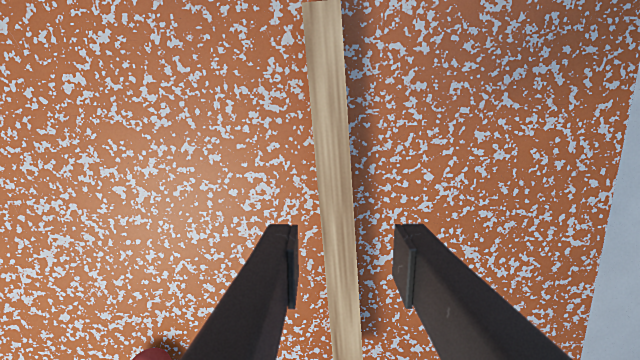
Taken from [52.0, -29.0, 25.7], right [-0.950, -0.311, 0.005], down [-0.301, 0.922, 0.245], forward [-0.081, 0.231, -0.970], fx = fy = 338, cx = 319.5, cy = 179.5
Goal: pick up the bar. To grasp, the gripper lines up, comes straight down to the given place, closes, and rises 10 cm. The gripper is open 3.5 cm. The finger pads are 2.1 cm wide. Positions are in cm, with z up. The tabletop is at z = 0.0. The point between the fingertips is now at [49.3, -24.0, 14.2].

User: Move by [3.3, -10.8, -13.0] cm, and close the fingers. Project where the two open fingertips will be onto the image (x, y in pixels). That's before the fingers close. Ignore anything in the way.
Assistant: [309, 5] and [362, 5]

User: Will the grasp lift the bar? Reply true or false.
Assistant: false

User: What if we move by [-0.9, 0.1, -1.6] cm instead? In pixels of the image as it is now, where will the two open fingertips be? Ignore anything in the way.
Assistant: [321, 242] and [404, 241]

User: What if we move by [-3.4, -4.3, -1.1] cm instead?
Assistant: [417, 164] and [509, 164]

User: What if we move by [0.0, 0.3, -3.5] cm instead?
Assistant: [300, 222] and [374, 222]

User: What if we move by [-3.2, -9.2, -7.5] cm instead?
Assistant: [414, 53] and [480, 53]

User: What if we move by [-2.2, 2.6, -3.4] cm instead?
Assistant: [329, 278] and [400, 277]

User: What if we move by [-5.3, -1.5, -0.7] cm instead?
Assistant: [438, 248] and [527, 247]

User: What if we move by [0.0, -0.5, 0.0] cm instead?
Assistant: [302, 238] and [397, 238]

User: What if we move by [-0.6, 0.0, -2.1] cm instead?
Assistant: [314, 233] and [395, 232]
